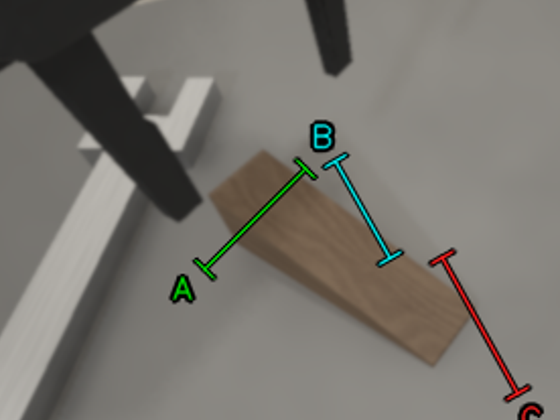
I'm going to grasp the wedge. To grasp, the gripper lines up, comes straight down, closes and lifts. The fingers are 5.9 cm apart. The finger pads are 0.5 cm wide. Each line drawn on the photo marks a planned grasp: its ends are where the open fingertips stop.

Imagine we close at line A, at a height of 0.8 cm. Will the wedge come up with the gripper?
Yes
